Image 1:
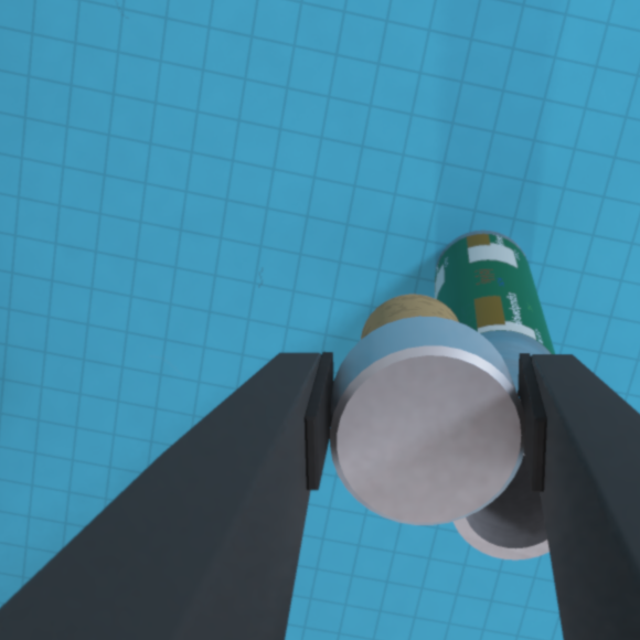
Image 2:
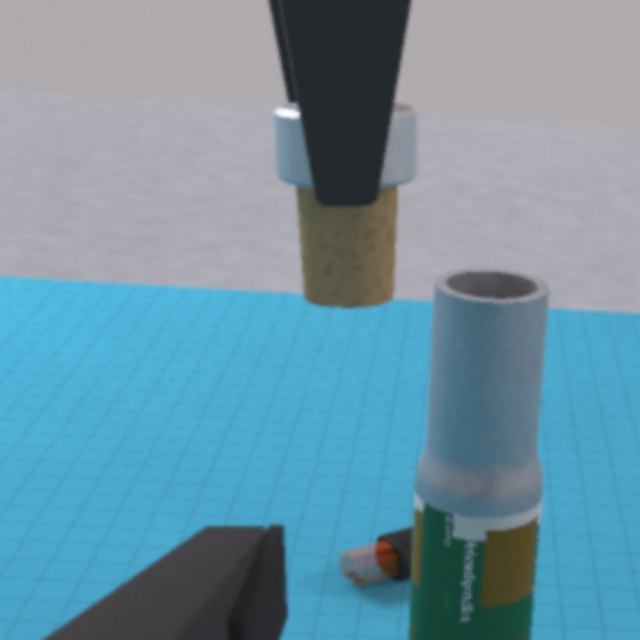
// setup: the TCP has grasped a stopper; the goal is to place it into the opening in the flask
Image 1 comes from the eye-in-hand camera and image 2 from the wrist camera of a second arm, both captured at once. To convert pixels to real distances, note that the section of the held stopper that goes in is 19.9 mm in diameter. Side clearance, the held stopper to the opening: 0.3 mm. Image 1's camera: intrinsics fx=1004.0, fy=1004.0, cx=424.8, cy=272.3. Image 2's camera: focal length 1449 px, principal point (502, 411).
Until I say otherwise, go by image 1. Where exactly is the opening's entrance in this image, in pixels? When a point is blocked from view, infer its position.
(516, 502)

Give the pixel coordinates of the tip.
(411, 342)

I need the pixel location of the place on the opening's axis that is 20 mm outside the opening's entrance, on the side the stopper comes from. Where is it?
(526, 565)

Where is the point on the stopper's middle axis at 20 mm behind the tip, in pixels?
(420, 389)

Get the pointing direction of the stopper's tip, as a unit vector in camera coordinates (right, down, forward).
[-0.08, -0.29, 0.95]

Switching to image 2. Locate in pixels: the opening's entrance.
(492, 284)

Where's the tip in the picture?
(348, 297)

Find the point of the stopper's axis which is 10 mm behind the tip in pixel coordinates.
(348, 248)

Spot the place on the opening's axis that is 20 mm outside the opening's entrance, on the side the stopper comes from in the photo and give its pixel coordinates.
(497, 196)

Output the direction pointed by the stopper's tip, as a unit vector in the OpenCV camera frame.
[-0.02, 0.95, 0.30]

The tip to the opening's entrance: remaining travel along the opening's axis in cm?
0.36 cm

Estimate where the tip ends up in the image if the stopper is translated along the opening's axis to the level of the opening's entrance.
(348, 314)

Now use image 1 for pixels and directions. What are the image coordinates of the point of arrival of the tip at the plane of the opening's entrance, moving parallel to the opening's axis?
(412, 335)

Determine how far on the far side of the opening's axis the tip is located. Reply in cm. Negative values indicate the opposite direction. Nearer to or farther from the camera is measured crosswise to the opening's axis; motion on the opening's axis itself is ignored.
-3.57

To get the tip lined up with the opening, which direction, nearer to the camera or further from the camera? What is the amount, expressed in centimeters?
3.57 cm further

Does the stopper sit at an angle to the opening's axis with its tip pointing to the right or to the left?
left

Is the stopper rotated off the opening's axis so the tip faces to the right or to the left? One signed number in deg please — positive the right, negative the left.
-5

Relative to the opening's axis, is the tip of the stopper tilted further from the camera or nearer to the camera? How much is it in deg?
1° further

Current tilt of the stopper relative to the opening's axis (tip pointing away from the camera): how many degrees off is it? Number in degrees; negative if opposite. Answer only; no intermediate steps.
+1
